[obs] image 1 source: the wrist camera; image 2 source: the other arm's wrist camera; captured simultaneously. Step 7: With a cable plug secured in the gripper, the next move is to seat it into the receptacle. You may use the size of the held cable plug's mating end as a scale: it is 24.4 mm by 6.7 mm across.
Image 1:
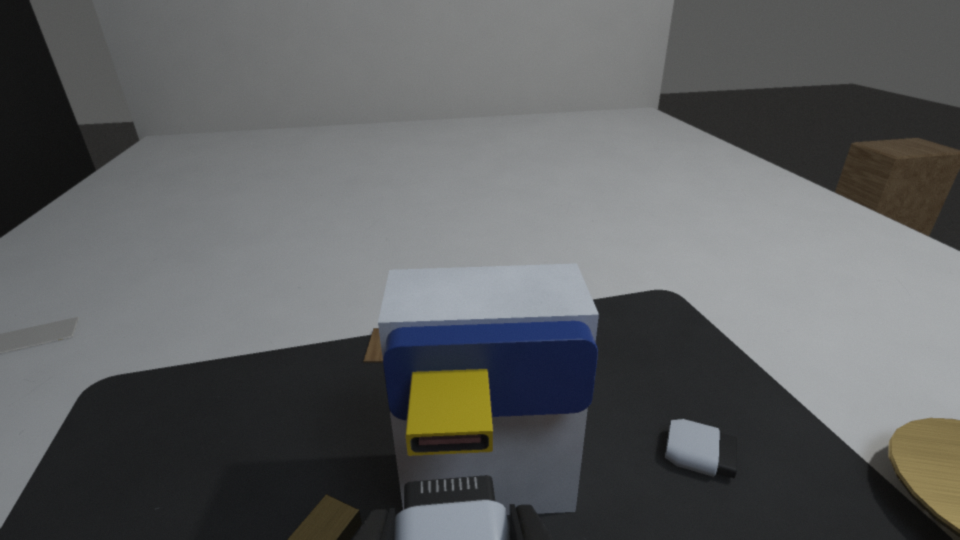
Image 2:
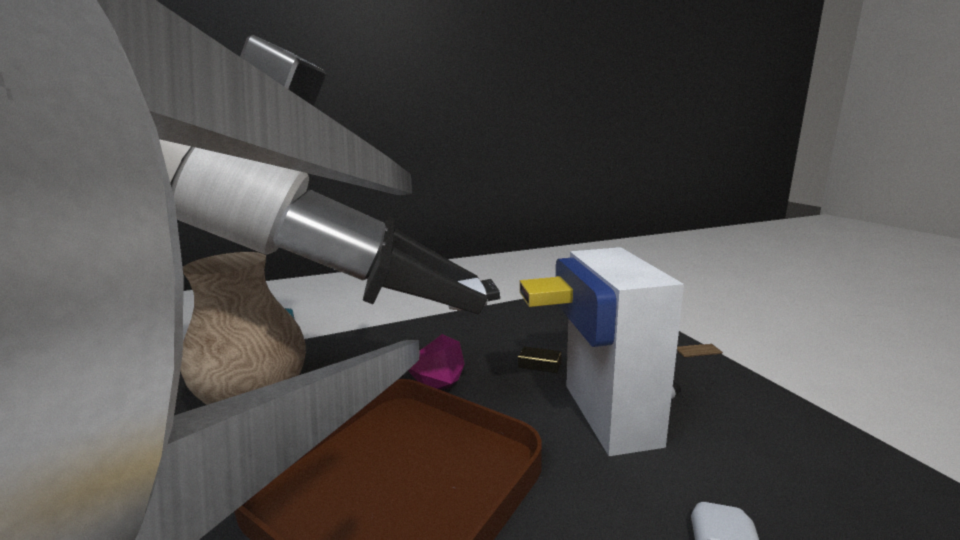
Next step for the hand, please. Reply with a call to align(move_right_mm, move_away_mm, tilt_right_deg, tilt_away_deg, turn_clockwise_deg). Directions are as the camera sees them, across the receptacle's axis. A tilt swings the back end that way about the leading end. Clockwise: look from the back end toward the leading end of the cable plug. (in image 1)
align(0.2, 5.1, -4, -4, -1)
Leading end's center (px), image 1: (448, 485)
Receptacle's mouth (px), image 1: (449, 443)
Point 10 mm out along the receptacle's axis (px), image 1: (449, 469)
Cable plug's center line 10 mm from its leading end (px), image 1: (450, 519)
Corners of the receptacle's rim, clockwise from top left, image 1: (409, 437), (488, 433), (489, 449), (411, 452)
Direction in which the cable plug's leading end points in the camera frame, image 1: [-0.10, -0.55, 0.83]
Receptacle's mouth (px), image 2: (524, 293)
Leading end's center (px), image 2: (495, 288)
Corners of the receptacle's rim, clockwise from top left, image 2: (519, 282), (528, 294), (528, 304), (519, 291)
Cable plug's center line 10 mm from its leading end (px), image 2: (481, 291)
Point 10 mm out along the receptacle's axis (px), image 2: (509, 294)
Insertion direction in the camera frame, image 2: [0.99, -0.08, 0.15]
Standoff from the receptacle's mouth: 19.5 mm
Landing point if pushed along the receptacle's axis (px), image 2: (524, 286)
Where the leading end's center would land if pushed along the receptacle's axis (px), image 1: (449, 431)
